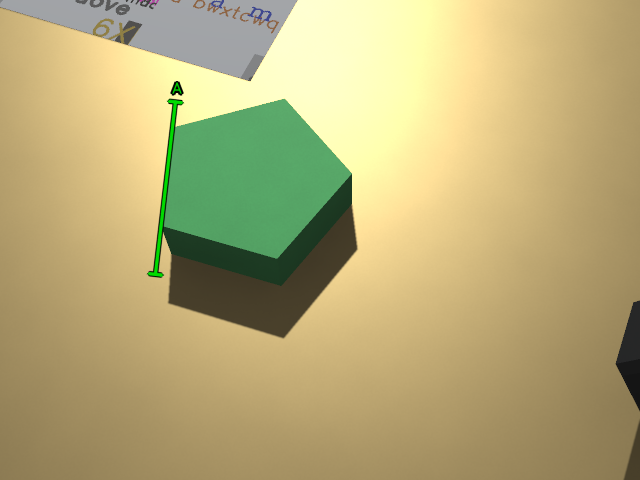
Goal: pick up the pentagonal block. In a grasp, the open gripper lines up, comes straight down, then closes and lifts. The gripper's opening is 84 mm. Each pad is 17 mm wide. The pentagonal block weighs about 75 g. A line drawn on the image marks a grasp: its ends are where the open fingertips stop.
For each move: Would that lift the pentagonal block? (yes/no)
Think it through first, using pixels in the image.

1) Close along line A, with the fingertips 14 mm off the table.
Open fingertips: (155, 274) and (175, 102)
Way in: clear.
The fingers overlap it by 8 mm from their tips.
Width at the pads: 50 mm
Once gripped, the pads press on it about 20° from head-on.
Weight: about 75 g
Center of mass: (252, 189), 31 mm horizontally from the middle of where it's gripped
The pads can hold that.
Answer: yes
